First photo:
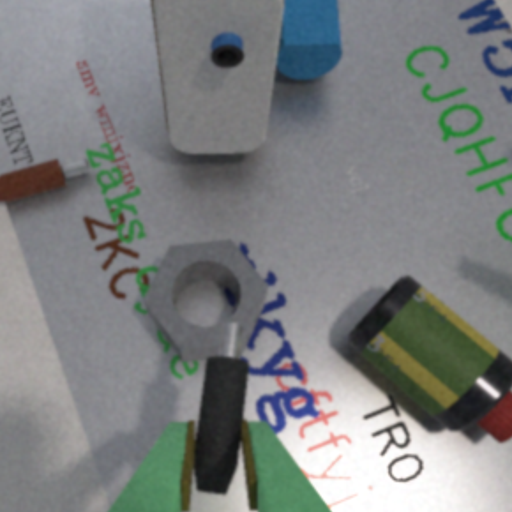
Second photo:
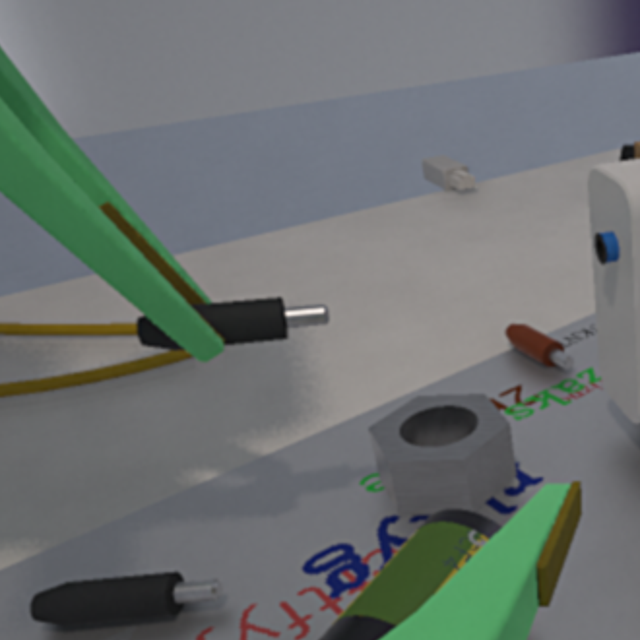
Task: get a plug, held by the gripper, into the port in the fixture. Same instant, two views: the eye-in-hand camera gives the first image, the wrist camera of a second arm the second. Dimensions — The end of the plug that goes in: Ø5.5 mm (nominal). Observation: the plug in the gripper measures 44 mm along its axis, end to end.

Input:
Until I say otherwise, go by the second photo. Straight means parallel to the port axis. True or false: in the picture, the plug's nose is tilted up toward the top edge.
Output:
False
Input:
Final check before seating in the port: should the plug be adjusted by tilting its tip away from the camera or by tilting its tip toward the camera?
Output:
It should be adjusted by tilting its tip 7° away from the camera.
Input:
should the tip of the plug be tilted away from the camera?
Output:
yes
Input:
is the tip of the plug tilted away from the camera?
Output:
no
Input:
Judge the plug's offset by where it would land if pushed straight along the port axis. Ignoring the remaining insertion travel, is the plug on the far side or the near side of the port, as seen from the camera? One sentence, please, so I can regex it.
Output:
It is on the far side.
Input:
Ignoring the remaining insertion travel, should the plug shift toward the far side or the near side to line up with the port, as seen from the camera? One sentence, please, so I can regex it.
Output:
It should shift toward the near side.
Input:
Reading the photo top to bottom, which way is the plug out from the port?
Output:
Toward the bottom
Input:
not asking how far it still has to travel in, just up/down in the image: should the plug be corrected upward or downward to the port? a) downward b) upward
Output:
b
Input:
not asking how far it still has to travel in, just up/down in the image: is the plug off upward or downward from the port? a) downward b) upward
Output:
a
